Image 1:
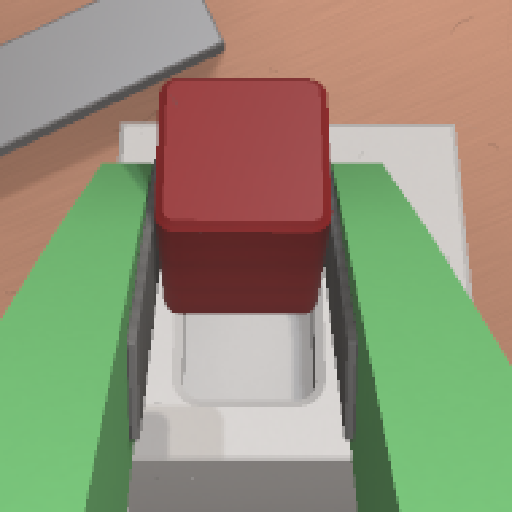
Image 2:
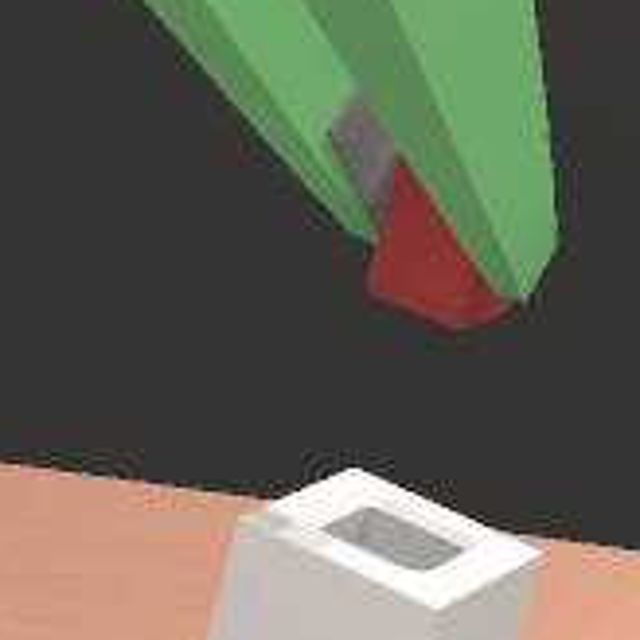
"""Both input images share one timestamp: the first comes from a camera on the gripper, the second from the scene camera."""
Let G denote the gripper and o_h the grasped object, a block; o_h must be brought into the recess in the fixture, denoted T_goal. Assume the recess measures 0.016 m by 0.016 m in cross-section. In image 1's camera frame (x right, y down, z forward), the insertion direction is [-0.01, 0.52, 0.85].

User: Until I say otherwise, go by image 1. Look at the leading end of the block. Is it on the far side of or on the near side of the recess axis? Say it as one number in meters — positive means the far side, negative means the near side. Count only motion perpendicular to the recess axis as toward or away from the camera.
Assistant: -0.0033
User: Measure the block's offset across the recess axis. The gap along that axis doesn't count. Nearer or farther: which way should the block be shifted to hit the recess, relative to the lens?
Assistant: Farther
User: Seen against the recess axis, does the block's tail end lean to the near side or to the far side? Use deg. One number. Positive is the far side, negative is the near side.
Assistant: 0
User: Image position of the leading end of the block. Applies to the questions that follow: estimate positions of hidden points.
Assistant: (240,245)
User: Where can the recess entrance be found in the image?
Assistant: (249,332)
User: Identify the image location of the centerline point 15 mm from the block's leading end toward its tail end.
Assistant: (242,177)
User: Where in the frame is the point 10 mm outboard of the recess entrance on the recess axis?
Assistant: (250,301)
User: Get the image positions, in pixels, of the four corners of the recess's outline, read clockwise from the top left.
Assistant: (184,270), (313,270), (317,397), (181,397)
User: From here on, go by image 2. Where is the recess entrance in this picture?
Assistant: (393,533)
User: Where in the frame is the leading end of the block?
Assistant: (436,302)
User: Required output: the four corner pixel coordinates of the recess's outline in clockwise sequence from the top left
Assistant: (313,523), (372,497), (472,542), (416,571)
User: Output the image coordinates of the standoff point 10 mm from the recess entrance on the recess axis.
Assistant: (412,465)
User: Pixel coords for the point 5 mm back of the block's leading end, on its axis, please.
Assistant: (445,267)
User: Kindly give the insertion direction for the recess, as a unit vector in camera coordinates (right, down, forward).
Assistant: [-0.23, 0.91, 0.35]
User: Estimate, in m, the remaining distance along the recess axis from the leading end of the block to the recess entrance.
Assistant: 0.0335 m
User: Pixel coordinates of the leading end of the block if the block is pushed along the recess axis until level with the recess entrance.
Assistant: (373,534)
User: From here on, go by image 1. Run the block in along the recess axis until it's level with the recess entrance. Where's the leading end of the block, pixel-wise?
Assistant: (238,358)
